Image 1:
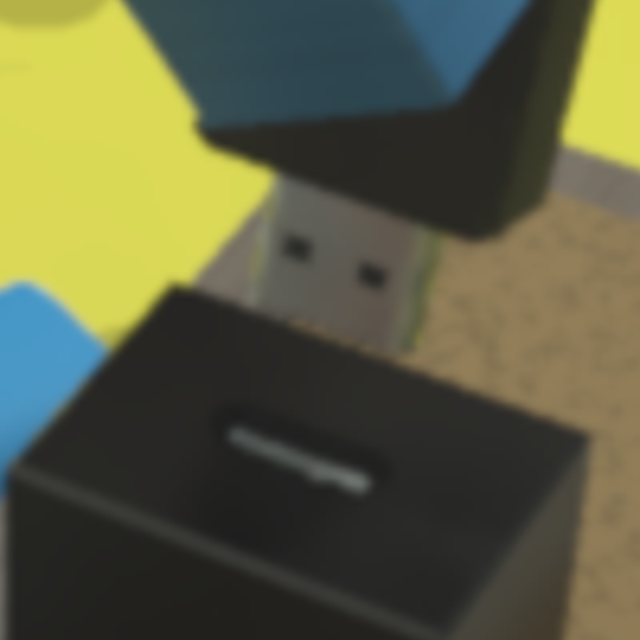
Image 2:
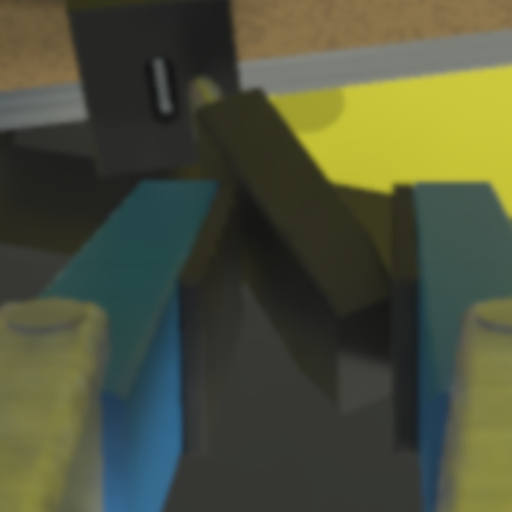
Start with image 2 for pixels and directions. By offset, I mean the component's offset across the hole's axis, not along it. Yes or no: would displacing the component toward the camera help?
No

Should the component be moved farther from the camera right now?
Yes

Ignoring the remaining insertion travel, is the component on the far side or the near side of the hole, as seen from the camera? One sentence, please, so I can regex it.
It is on the near side.

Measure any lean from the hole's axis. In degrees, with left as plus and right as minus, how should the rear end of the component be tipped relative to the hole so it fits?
+19.2°

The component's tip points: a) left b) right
a

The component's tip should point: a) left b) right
b

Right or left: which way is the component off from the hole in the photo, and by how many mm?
Right, 3.7 mm

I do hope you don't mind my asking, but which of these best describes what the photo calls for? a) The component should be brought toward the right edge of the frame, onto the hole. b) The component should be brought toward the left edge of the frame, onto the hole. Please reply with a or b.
b
